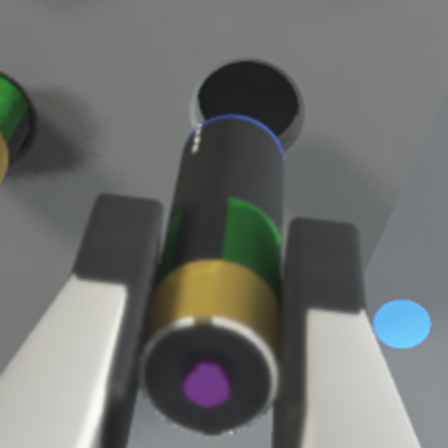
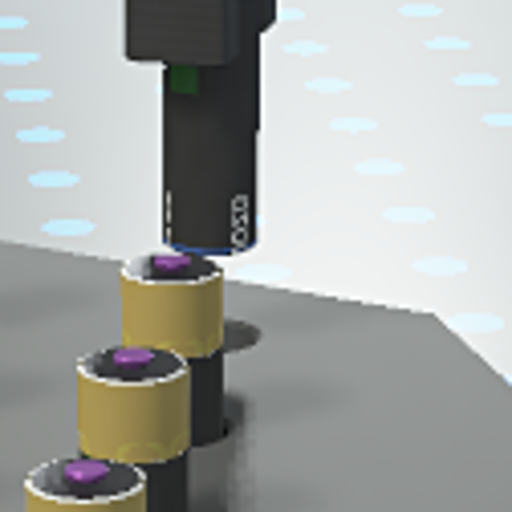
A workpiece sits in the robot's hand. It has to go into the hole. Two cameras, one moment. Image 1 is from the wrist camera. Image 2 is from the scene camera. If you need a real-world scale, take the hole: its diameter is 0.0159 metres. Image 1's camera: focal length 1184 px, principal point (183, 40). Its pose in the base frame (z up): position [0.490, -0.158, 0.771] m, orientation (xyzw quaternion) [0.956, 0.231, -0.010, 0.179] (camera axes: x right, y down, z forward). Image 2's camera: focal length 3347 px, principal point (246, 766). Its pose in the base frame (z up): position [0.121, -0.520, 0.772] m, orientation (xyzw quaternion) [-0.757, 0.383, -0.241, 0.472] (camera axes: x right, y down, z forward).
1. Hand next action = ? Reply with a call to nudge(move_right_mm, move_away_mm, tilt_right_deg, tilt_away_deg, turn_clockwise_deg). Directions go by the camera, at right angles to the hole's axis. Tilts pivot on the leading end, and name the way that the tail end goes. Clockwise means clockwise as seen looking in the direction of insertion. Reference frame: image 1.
nudge(1.0, -1.1, -1, 0, 0)
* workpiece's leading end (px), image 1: (232, 160)
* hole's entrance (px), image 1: (246, 111)
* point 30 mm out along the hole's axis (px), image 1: (234, 204)
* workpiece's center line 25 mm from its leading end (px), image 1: (222, 251)
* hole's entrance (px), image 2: (205, 335)
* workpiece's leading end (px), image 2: (210, 244)
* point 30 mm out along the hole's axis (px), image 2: (205, 144)
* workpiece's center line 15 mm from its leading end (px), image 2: (211, 146)
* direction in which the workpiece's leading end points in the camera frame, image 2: [-0.01, 0.90, 0.43]
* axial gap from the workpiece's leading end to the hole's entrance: 15 mm
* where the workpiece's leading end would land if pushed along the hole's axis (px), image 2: (210, 338)
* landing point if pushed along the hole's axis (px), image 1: (238, 117)

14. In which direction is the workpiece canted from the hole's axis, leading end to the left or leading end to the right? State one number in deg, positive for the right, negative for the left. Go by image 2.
-1

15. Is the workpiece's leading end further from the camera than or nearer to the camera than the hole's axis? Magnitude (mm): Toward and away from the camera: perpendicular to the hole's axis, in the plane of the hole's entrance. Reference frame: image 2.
1 mm nearer
